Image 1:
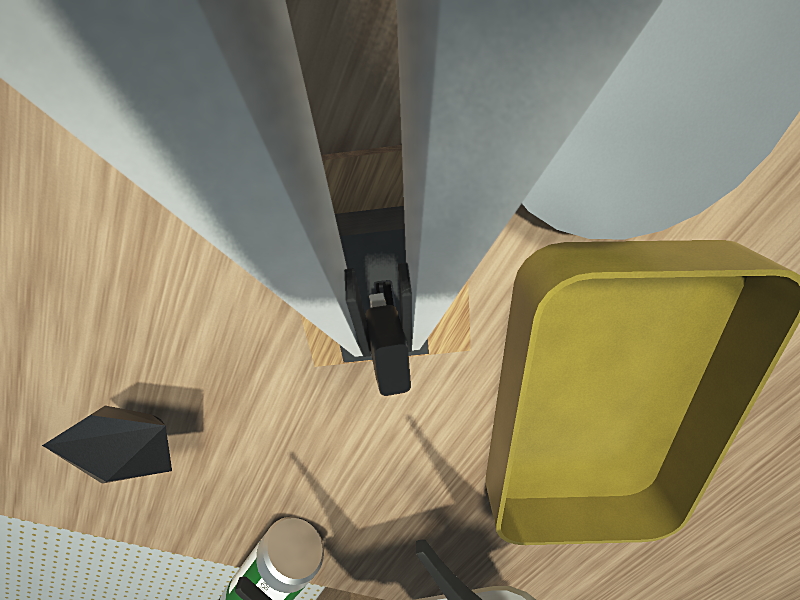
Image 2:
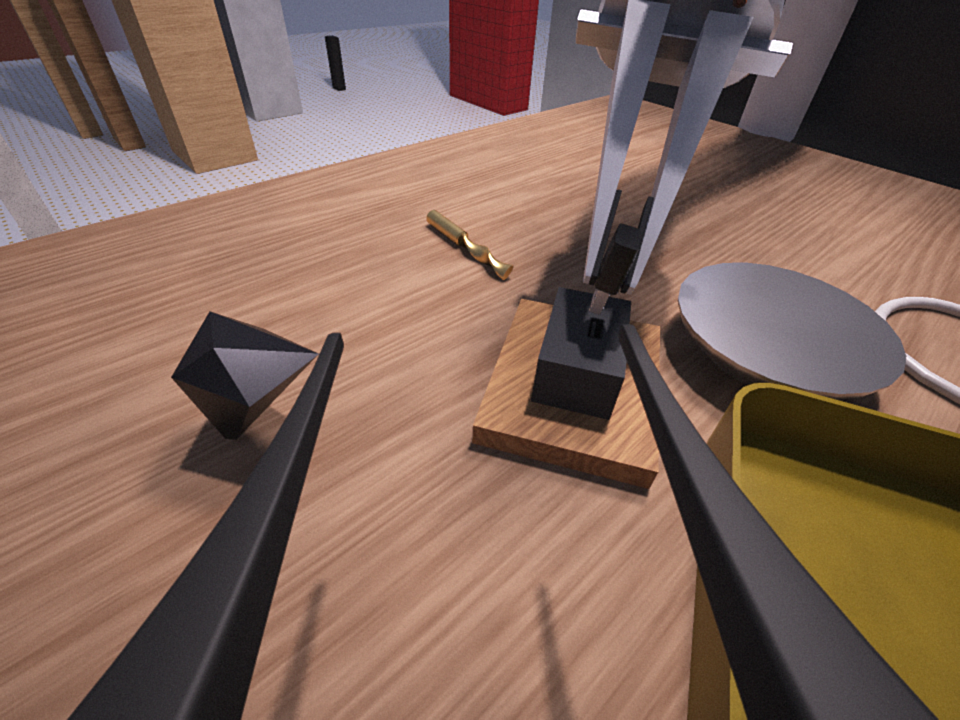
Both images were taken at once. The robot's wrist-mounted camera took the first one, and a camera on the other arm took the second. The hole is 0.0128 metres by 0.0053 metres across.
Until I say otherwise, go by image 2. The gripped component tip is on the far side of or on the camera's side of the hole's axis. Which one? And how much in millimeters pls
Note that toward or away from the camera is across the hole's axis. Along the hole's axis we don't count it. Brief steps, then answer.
Image 2: tip at (596, 305), hole at (595, 328)
Image 1: tip at (378, 309), hole at (385, 298)
Let g be the gap along the axis, d the offset away from image 2's camera, and s the offset to the right in image 2
s ≈ -2.1 mm
In image 2 it looks 8.9 mm out along the axis: 0.79 g + 0.61 d = 8.9
In image 1 it looks 3.7 mm out along the axis: 0.49 g - 0.87 d - 0.09 s = 3.7
Solving: g = 10.0 mm, d = 1.6 mm
Answer: 1.6 mm to the far side
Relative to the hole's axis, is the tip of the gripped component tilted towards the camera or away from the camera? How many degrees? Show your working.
Tip at (596, 305)
30 mm back along its center line: (626, 240)
If it were straight, that would be at (614, 237)
The difference has a component of 0.0 px away from the camera
At about 1.34 px/mm, that's 0.0 / 1.34 = 0.0 mm
Its tail end leans asin(0.0 / 30) = 0° that way
Answer: 0°
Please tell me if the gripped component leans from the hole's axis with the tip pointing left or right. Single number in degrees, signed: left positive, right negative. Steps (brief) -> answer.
Tip at (596, 305)
30 mm back along its center line: (626, 240)
If it were straight, that would be at (614, 237)
The difference has a component of 13.1 px right
At about 2.89 px/mm, that's 13.1 / 2.89 = 4.5 mm
Its tail end leans asin(4.5 / 30) = 9° that way, so its tip points left
Answer: 9
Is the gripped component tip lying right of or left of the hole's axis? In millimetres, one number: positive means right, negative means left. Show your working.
Tip at (596, 305), hole at (595, 328)
Gap along the axis ≈ 10.0 mm
Pushed straight in, it lands at (591, 324)
Its miss has a component of 5.2 px left
Scale that way ≈ 2.48 px/mm
Offset = 5.2 / 2.48 = 2.1 mm
Answer: -2.1
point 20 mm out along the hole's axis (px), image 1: (384, 330)
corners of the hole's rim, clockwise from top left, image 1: (375, 283), (390, 281), (394, 313), (380, 314)
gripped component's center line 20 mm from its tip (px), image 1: (386, 344)
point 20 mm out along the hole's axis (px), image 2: (606, 287)
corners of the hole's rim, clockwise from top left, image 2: (591, 317), (603, 320), (600, 339), (587, 336)
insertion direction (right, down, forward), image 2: [-0.04, 0.73, 0.69]
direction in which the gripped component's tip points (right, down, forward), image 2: [-0.18, 0.68, 0.71]
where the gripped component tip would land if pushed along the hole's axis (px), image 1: (378, 294)
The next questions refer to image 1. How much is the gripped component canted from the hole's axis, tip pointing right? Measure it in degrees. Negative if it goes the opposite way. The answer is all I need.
-9
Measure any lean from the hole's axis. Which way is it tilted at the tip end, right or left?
left
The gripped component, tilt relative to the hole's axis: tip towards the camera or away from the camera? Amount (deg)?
1° away
